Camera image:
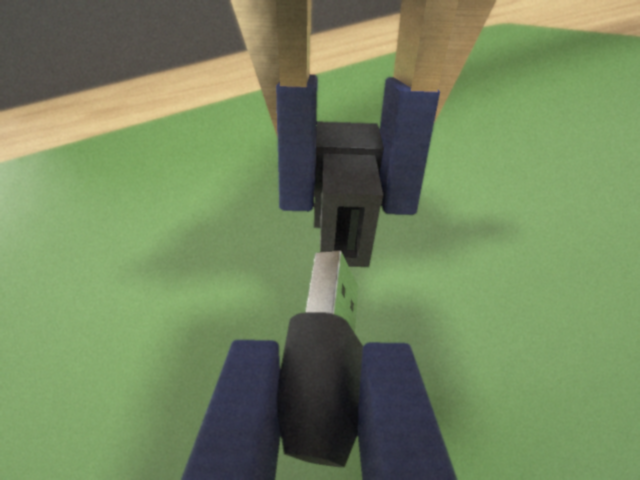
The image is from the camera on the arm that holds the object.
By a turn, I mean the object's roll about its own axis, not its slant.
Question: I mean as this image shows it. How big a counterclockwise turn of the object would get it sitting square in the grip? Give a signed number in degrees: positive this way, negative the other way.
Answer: -20
